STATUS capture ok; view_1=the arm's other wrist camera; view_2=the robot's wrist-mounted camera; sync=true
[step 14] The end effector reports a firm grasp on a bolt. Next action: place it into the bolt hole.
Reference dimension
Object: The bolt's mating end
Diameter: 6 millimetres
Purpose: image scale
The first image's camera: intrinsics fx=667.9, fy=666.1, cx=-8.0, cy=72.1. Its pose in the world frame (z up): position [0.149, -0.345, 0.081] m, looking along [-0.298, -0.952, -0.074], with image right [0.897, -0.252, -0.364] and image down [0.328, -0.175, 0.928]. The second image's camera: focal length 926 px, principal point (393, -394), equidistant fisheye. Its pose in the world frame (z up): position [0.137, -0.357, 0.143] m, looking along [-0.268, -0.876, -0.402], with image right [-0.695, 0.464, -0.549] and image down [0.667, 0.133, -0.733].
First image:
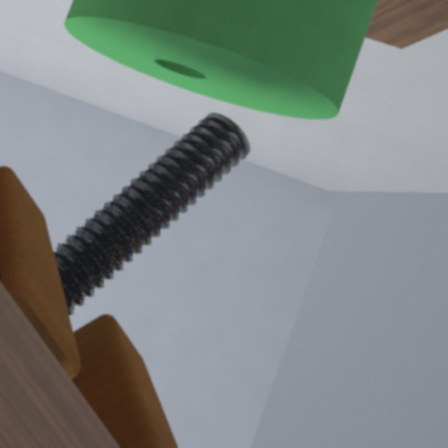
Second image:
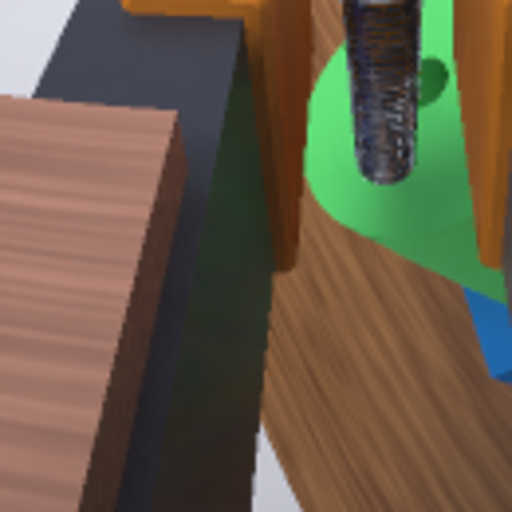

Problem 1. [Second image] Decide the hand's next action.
Swing the bolt's back end 21° toward the bottom of the picture and 27° further from the camera, pivoting on its leading end. Move the bolt 9.1 mm toward the top of the picture and 9.1 mm further from the camera. Then slide it straight in.
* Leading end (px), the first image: (228, 133)
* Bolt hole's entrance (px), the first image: (180, 69)
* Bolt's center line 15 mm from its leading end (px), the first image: (127, 223)
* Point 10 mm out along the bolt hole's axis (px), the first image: (152, 144)
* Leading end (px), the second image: (385, 160)
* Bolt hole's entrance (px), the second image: (422, 82)
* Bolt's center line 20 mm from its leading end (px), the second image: (383, 66)
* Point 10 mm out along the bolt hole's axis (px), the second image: (372, 42)
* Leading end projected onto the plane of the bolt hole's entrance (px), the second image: (422, 184)
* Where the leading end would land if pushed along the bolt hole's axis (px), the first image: (250, 74)
